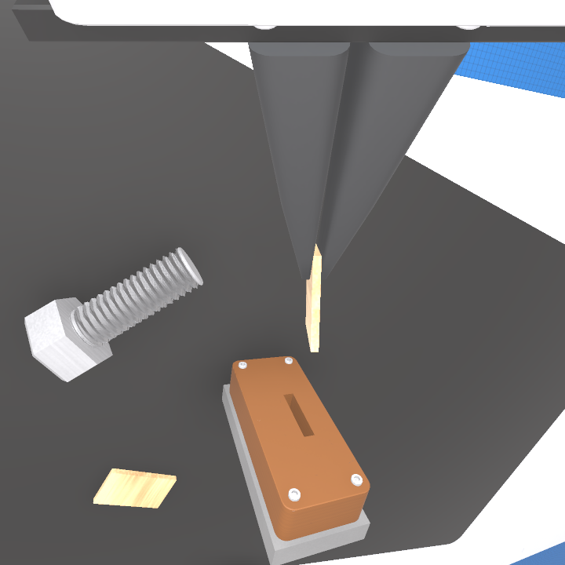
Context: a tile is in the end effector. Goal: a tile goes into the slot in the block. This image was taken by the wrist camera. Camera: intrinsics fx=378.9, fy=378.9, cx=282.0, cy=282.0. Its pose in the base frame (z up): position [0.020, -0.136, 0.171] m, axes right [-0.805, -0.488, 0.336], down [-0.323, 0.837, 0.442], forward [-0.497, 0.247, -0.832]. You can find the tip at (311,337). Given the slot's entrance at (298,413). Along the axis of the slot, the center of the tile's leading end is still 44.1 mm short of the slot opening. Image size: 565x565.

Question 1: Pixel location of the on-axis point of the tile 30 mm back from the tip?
(313,273)

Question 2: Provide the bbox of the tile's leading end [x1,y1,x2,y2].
[305, 324, 318, 352]

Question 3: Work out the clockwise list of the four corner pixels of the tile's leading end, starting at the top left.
(305,324), (312,324), (318,352), (310,352)

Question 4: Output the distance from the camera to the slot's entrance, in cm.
19.7 cm

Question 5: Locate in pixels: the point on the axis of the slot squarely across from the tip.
(315,338)

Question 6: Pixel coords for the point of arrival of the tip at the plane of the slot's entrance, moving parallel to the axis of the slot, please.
(295,412)

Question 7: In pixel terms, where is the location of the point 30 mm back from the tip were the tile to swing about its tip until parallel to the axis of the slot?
(325,276)

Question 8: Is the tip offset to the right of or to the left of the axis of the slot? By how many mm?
Left, 1.5 mm

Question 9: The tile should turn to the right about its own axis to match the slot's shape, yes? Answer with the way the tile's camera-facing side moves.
Yes

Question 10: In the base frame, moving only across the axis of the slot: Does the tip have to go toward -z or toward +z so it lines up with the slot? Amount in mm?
+z, 1.1 mm

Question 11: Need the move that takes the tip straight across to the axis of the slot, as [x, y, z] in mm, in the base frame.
[-1.0, -0.4, 1.1]

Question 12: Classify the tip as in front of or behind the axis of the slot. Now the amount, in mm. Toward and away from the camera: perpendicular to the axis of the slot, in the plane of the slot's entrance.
Behind, 0.4 mm

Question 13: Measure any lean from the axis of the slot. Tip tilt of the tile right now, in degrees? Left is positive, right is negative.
-10°

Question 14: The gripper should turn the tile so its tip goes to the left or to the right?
So the tip goes to the left.

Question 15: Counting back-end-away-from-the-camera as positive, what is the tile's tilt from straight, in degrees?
3 degrees

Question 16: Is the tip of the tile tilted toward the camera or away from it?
toward

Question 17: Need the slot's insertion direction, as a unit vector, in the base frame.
[-0.37, 0.93, 0.00]
